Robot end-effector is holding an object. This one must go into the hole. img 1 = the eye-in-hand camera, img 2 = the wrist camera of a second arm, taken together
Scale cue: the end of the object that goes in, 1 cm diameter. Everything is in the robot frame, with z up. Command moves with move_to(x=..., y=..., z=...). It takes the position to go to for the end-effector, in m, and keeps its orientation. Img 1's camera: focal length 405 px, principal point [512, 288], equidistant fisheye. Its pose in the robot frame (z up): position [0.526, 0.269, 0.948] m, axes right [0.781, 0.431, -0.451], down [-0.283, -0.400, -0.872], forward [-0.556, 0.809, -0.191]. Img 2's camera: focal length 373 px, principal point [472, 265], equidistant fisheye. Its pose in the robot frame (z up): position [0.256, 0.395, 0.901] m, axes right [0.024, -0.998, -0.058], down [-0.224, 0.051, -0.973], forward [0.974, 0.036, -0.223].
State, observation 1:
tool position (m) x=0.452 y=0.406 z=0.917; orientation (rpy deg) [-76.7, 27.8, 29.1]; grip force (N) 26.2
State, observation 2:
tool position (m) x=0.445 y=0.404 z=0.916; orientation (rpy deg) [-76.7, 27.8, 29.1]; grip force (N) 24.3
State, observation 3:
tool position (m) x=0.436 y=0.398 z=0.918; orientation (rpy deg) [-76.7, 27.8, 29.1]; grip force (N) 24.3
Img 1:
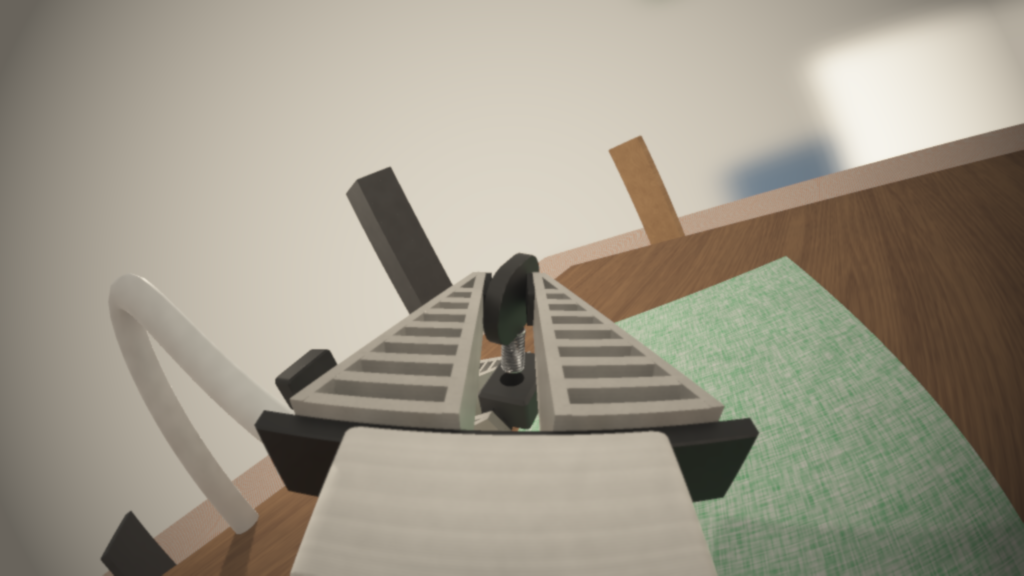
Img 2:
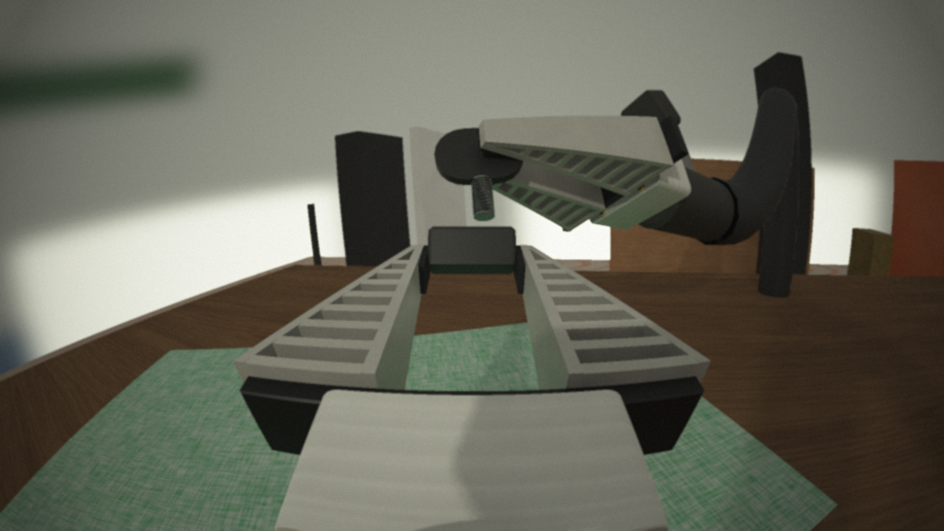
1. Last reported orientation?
[-76.7, 27.8, 29.1]
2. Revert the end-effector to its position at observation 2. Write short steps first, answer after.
Now at x=0.436 y=0.398 z=0.918
Move by x=0.009 y=0.006 z=-0.002
x: 0.436 + 0.009 = 0.445
y: 0.398 + 0.006 = 0.404
z: 0.918 - 0.002 = 0.916
=> move_to(x=0.445, y=0.404, z=0.916)
